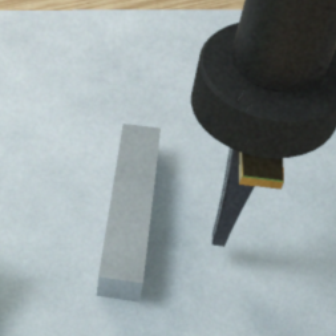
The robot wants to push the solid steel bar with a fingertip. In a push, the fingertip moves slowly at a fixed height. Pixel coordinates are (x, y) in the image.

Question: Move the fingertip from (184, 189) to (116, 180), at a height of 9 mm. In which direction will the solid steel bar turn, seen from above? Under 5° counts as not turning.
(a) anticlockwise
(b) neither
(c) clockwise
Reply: a
